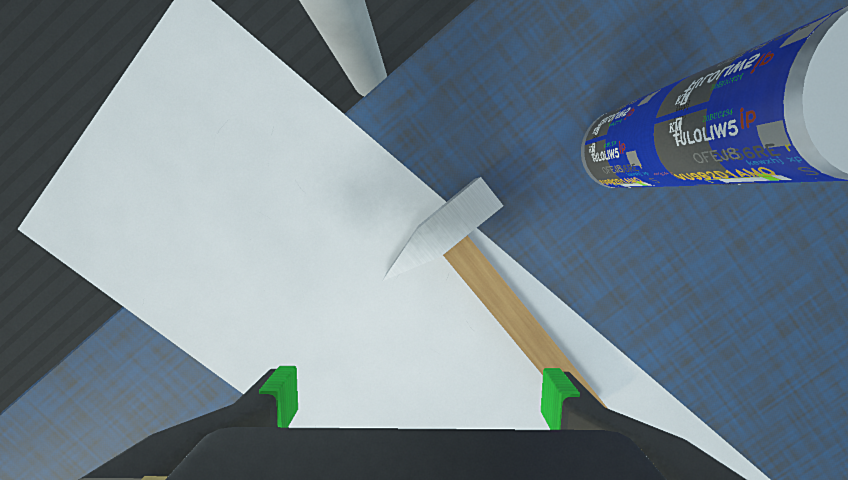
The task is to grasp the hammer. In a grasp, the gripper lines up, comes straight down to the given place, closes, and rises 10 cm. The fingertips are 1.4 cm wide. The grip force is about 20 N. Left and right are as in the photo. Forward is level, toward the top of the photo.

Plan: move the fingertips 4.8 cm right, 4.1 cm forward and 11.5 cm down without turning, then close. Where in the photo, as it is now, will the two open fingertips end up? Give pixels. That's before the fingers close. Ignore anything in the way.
(429, 233) and (554, 235)

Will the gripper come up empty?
Yes
